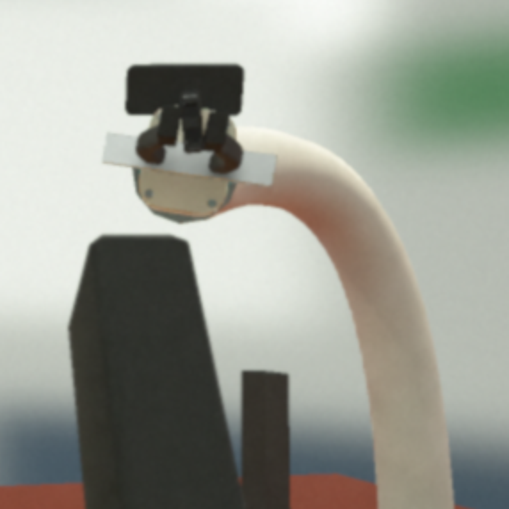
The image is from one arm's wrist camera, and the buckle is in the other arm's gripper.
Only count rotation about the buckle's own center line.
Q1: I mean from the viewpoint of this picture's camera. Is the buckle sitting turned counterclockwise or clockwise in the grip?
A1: Counterclockwise
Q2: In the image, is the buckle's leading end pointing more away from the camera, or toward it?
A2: Toward
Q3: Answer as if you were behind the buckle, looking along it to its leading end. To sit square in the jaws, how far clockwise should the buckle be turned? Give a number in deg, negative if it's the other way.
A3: -13
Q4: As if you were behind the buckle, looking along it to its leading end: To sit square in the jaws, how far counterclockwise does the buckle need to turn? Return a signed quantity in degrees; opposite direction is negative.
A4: 13
